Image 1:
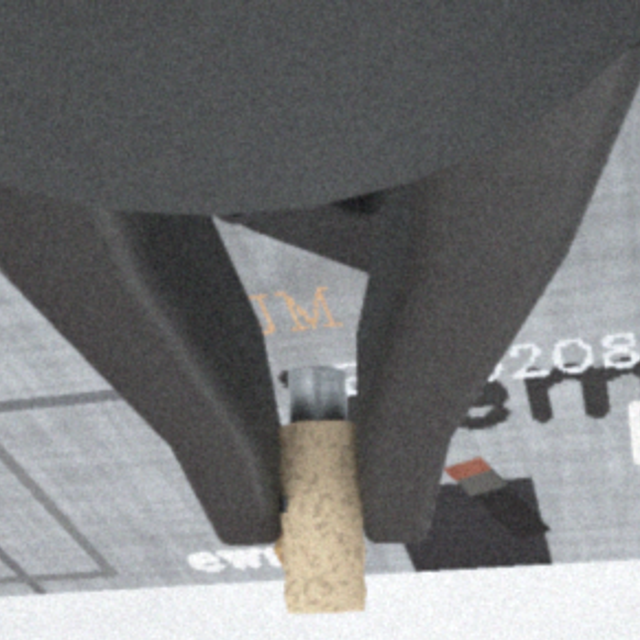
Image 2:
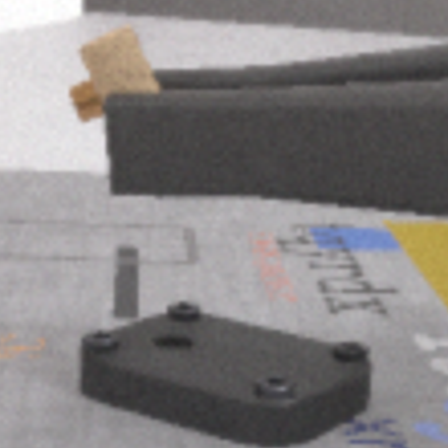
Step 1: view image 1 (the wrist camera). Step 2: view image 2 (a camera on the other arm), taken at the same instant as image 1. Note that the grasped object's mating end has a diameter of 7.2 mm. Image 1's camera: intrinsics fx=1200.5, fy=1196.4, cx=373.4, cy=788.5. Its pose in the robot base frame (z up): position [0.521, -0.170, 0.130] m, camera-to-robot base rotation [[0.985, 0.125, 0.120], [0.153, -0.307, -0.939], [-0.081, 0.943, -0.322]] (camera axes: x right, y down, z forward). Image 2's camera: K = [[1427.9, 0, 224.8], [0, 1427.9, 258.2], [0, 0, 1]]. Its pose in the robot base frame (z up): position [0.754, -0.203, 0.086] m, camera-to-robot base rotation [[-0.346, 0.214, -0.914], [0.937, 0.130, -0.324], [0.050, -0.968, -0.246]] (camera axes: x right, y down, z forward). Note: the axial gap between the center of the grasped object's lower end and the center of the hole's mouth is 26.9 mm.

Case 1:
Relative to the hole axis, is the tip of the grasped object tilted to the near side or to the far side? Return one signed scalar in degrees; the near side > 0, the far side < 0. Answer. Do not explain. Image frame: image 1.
25
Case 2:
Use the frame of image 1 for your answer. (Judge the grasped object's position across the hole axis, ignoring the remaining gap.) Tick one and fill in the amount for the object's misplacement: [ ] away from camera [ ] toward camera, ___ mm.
Away from camera, 2.0 mm
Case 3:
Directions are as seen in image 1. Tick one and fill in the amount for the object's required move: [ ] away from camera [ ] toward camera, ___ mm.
Toward camera, 2.0 mm
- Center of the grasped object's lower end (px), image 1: (316, 372)
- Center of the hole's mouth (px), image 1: (355, 192)
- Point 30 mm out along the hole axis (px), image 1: (334, 385)
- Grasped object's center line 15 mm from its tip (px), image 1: (321, 496)
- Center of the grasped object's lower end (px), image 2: (173, 190)
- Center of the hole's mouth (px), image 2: (173, 341)
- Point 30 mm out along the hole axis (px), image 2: (180, 177)
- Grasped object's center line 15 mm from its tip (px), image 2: (138, 113)
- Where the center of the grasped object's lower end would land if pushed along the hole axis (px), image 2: (167, 336)
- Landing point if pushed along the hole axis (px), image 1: (336, 201)
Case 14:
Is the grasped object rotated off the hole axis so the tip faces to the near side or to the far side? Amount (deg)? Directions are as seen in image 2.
Far side, 1°
